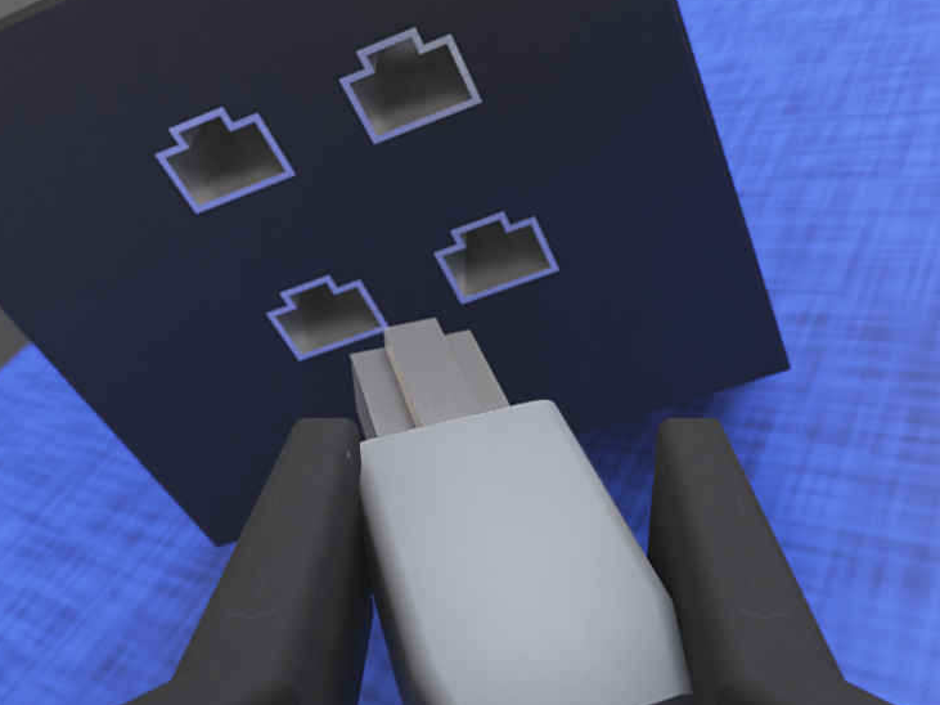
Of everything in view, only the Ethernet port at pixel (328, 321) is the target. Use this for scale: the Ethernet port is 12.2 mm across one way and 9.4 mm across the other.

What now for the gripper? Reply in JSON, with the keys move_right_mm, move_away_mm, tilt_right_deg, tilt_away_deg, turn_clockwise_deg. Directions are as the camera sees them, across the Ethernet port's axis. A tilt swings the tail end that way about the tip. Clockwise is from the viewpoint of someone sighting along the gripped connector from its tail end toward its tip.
{"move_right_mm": -10.0, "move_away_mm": 19.9, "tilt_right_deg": -16, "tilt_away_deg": 6, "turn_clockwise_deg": -22}
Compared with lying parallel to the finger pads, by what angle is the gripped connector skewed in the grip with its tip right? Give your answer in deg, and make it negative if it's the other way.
-19
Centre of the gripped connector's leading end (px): (412, 368)
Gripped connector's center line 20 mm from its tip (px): (473, 515)
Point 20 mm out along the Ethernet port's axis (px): (306, 427)
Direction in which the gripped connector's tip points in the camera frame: [-0.33, -0.49, 0.81]
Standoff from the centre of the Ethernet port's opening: 30.3 mm
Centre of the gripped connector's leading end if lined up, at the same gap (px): (291, 495)
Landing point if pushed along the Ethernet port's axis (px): (426, 207)
